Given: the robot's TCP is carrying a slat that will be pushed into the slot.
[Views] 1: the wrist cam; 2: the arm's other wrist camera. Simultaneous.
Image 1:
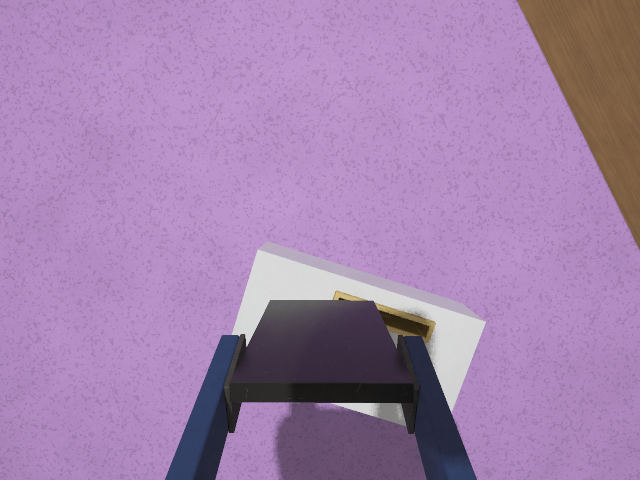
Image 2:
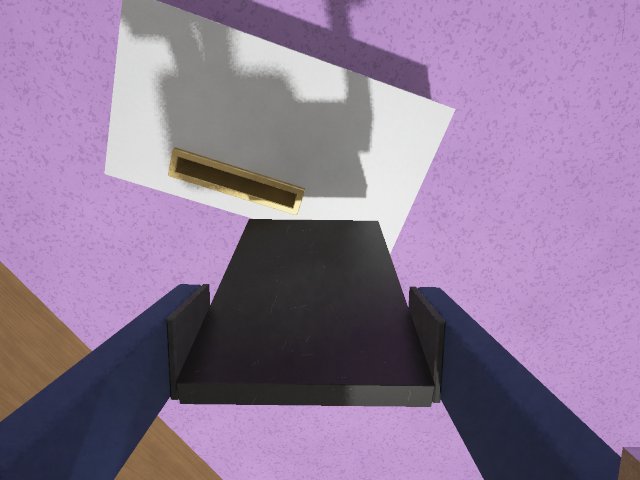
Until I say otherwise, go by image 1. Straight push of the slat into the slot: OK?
Not yet. Twist the slat 18 degrees clockwise, as seen from its back end. Move the slat 30.2 mm right and 21.0 mm farther from the camera. Then guide it straight in.
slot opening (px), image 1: [382, 317]
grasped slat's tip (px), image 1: [321, 305]
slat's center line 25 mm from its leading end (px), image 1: [321, 321]
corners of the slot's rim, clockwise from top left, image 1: [339, 297], [429, 326], [425, 337], [335, 309]
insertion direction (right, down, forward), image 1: [0.01, -0.11, 0.99]
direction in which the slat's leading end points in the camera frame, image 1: [0.01, -0.11, 0.99]
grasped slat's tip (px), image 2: [313, 226]
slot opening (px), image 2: [236, 183]
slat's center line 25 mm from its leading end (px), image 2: [312, 253]
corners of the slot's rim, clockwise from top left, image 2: [177, 157], [297, 194], [292, 208], [175, 172]
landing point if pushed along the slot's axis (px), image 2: [314, 210]
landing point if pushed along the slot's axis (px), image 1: [321, 296]
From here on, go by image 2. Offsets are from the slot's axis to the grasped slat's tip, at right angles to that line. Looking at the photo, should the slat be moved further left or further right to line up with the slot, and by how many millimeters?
Further left, 36.8 mm
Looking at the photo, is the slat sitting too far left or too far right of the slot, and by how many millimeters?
Too far right, 36.8 mm
